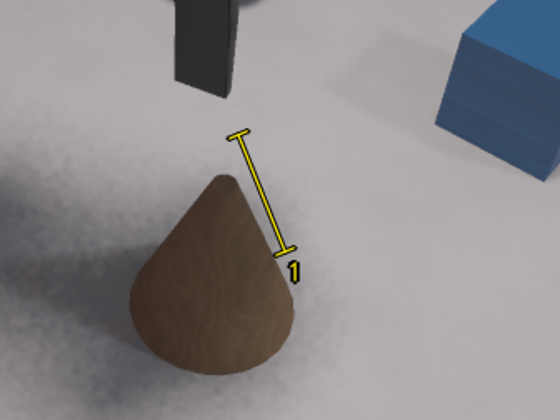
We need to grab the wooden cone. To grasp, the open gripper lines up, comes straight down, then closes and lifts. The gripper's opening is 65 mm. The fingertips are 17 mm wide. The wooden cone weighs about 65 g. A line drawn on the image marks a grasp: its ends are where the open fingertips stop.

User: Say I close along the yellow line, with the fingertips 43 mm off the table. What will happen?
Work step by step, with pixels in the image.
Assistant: Open fingertips: (238, 134) and (285, 251)
Way in: clear.
The fingers overlap it by 6 mm from their tips.
They only catch its edge, so the first finger pushes it aside.
Answer: A finger catches its edge, and pushes it aside.
